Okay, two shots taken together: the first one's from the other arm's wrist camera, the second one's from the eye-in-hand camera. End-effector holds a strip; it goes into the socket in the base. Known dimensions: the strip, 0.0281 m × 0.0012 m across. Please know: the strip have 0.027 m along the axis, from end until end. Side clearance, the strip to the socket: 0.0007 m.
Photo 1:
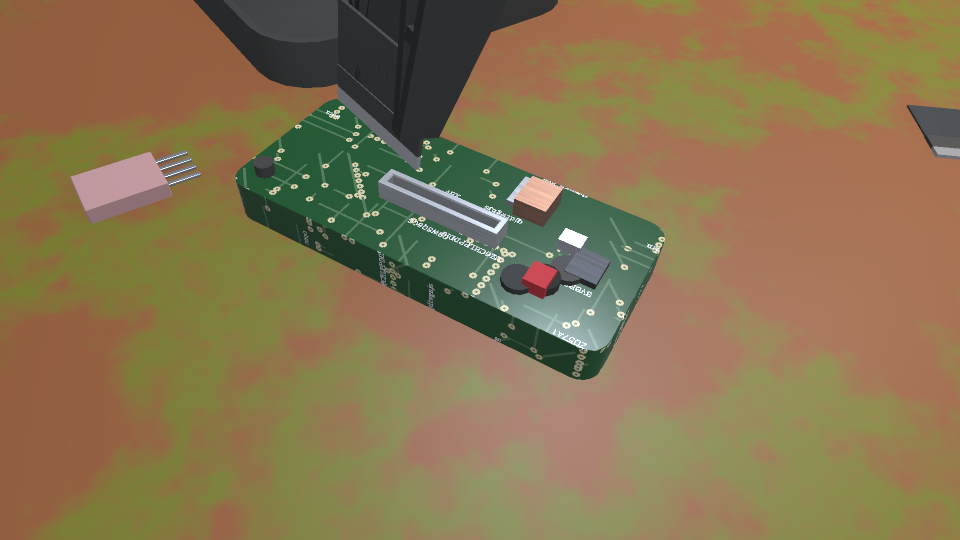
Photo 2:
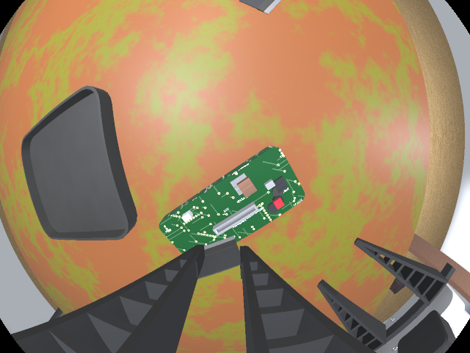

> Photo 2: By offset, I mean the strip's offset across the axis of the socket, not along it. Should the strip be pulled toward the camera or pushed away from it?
pulled
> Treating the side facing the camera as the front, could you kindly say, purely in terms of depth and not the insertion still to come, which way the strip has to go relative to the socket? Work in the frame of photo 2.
Toward the front
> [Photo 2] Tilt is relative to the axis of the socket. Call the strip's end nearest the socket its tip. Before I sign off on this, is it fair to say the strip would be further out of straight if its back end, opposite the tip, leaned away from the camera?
No
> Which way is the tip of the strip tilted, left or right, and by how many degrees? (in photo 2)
Left, 8 degrees
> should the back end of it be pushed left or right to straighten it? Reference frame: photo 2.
left
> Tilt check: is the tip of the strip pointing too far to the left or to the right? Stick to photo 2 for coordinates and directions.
left
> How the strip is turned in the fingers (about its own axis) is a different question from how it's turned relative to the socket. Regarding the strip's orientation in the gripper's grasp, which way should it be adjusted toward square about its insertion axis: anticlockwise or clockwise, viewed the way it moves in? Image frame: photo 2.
Clockwise
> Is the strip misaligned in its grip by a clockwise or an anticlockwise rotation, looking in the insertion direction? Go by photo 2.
Anticlockwise
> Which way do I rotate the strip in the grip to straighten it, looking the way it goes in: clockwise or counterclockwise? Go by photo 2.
clockwise
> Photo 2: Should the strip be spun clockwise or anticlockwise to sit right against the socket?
anticlockwise
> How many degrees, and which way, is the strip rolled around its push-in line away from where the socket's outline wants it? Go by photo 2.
16° clockwise.
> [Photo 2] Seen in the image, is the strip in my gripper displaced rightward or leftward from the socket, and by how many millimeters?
Leftward, 14.4 mm
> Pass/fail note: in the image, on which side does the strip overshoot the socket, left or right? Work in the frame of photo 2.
Left
